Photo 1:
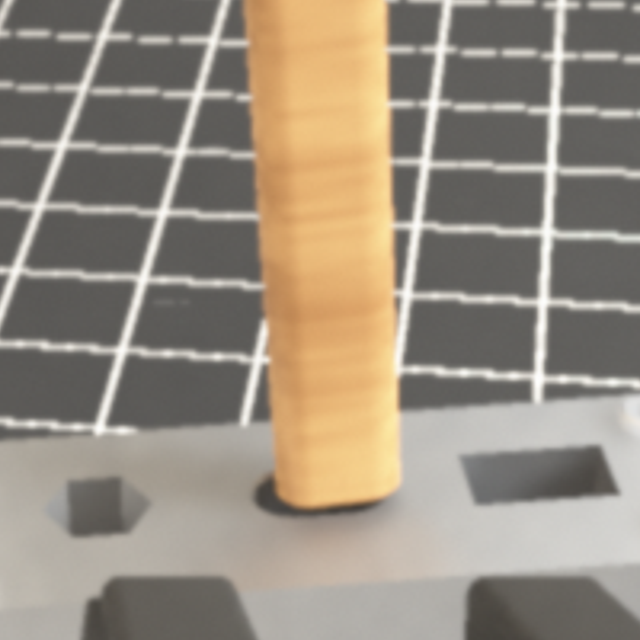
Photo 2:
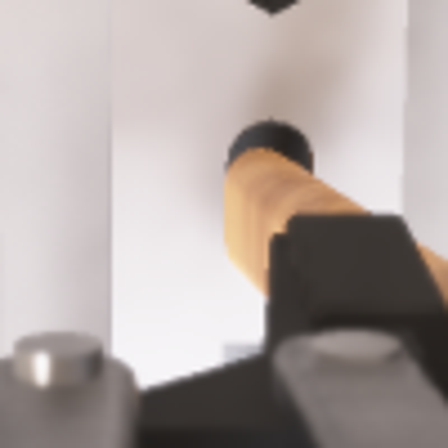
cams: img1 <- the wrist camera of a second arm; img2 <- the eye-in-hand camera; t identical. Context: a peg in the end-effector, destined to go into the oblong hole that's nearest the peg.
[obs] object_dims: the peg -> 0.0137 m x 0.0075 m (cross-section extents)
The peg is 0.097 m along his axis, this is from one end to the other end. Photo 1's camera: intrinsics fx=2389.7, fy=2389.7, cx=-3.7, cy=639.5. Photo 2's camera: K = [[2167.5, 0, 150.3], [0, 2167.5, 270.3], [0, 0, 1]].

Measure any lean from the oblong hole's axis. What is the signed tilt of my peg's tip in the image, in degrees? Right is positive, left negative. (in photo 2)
-5°
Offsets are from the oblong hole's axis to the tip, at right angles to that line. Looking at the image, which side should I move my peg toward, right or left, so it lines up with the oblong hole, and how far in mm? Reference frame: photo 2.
Right, 1 mm
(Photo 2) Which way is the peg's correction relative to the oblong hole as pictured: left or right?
Right
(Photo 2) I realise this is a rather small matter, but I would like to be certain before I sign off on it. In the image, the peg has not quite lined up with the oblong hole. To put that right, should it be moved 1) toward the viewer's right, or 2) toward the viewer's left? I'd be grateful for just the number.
1
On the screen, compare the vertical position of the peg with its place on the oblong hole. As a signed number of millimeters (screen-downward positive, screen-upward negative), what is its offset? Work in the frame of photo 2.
+2 mm
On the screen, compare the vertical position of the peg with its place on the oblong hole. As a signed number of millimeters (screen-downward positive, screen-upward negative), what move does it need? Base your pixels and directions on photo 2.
-2 mm
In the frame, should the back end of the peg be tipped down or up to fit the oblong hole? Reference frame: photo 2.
down
